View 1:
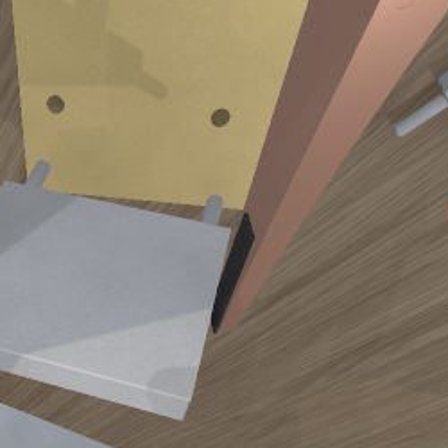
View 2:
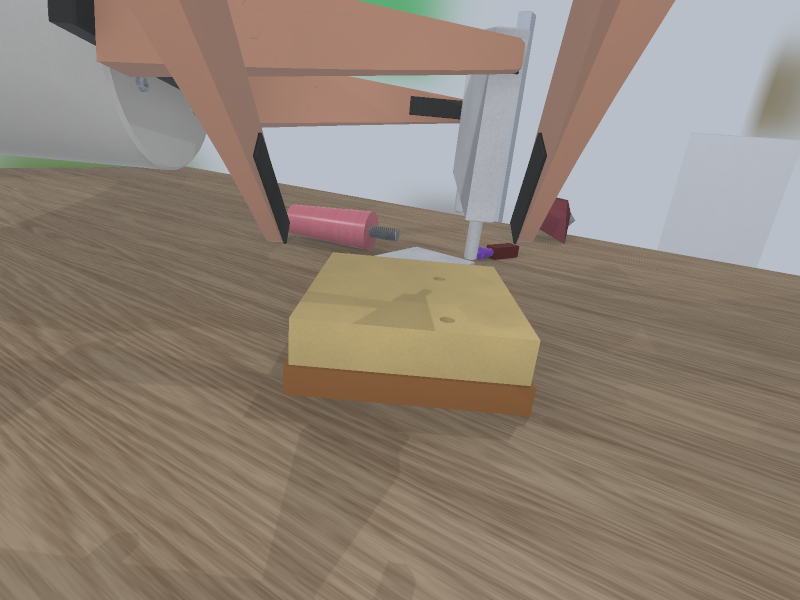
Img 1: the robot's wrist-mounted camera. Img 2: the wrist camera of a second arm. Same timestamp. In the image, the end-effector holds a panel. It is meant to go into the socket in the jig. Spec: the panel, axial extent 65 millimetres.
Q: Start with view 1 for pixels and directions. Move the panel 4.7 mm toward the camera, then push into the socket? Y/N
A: No. Swing the panel's tail end 10° right, pivoting on its leading end. Then make that move, and slide it straight in.
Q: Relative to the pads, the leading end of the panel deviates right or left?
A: Right
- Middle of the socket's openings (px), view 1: [136, 111]
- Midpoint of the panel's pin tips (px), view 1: [127, 182]
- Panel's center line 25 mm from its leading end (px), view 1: [101, 243]
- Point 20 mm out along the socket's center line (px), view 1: [131, 152]
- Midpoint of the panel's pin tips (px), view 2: [463, 232]
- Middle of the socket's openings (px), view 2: [442, 296]
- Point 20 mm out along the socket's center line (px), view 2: [448, 247]
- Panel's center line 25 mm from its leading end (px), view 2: [474, 164]
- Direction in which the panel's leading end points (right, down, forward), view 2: [-0.08, 0.86, 0.50]
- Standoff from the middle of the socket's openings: 26.4 mm
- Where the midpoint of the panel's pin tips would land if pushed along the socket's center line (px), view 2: [454, 297]
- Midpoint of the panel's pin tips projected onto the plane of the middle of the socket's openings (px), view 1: [135, 127]
